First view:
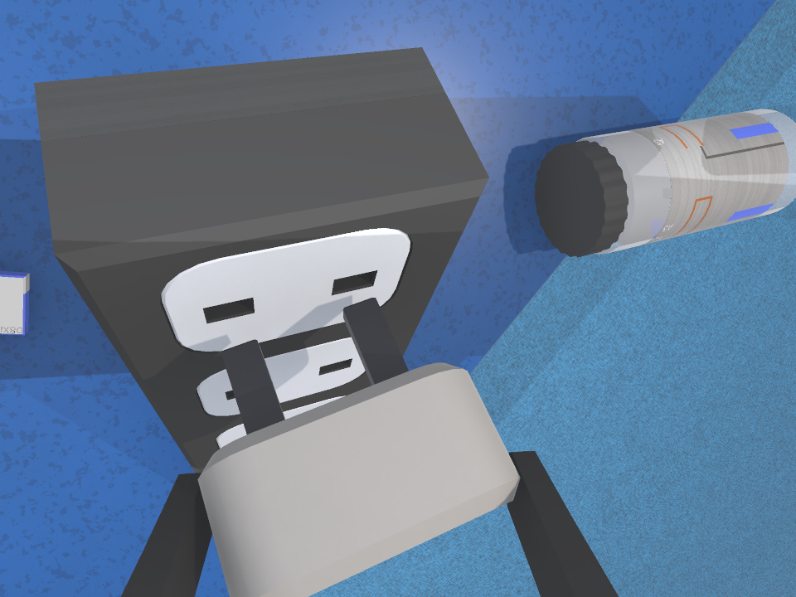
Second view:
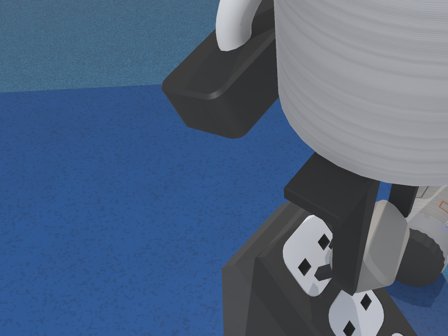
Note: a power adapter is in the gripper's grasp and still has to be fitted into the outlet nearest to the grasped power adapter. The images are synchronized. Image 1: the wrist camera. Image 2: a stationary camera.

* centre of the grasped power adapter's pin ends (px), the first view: (300, 326)
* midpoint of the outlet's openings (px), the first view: (294, 296)
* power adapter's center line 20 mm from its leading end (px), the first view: (340, 430)
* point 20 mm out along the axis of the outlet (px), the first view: (327, 403)
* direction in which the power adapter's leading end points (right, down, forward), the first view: [-0.39, -0.84, 0.38]
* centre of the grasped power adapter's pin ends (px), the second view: (324, 259)
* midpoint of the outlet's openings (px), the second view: (314, 254)
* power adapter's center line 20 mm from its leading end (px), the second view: (355, 250)
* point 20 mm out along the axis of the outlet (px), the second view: (343, 246)
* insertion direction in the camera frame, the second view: [-0.58, 0.31, 0.75]
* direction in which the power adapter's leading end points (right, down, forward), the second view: [-0.62, 0.35, 0.71]
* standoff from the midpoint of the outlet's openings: 3.8 mm
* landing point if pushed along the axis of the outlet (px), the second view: (319, 260)
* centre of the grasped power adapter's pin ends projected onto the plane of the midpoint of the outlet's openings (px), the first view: (295, 308)
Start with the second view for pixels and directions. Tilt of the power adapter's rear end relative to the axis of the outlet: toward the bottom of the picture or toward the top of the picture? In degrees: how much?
2° up
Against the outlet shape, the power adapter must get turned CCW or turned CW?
CW
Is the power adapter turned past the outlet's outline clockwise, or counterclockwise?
counterclockwise
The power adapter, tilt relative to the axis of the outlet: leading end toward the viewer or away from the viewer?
toward
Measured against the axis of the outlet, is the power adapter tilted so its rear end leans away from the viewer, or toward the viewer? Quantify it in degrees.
3° away
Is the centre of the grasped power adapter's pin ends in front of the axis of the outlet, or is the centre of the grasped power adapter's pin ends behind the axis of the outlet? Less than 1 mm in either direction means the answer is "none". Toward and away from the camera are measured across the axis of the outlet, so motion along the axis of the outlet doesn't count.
behind
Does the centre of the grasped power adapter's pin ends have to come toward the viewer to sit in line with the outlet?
yes
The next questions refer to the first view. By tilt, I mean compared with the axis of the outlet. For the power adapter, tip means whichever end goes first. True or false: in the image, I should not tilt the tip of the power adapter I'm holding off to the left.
True
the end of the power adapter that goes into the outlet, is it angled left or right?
left
